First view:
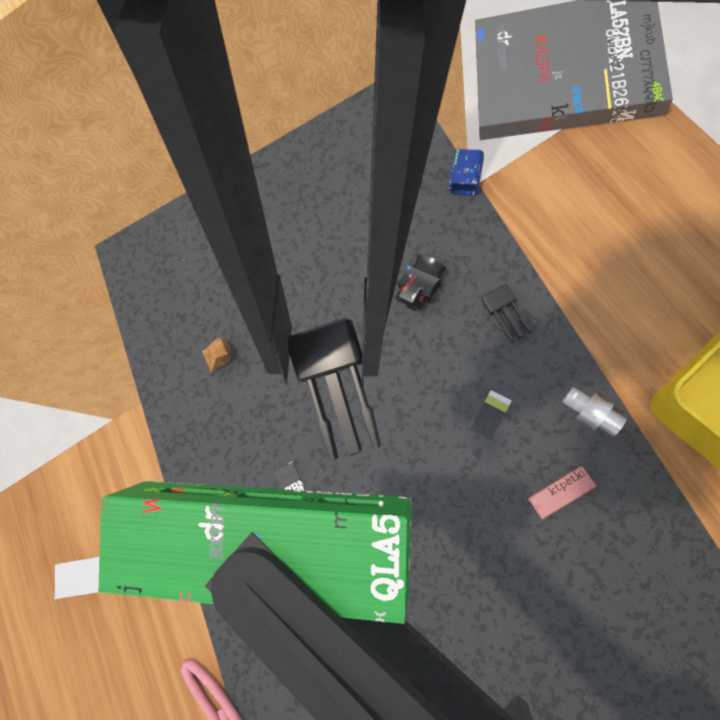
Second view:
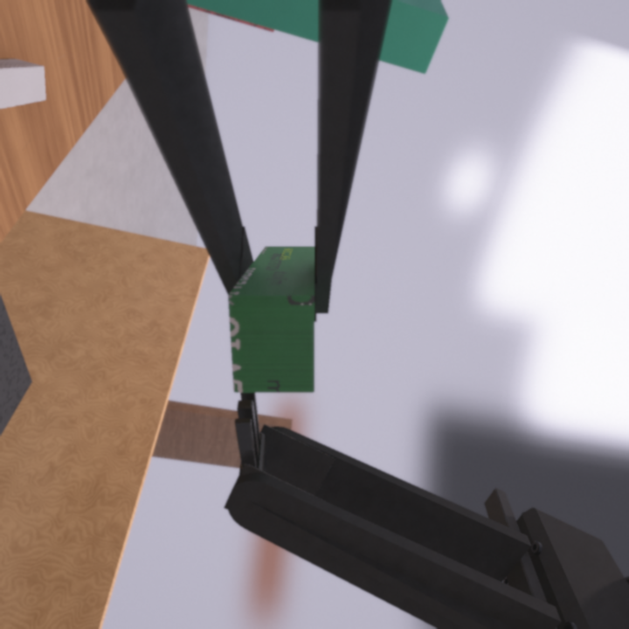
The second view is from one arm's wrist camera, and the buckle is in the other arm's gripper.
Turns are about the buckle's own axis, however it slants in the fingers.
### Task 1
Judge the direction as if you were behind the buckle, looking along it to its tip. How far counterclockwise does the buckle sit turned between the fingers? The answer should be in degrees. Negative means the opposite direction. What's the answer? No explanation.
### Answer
-11
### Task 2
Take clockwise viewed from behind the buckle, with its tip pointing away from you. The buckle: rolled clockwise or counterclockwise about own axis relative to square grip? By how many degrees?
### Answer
Clockwise, 11°
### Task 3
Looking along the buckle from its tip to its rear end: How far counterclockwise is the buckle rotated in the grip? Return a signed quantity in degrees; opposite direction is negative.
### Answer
11
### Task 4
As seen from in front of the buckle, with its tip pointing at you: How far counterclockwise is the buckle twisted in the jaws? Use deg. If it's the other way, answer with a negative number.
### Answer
11
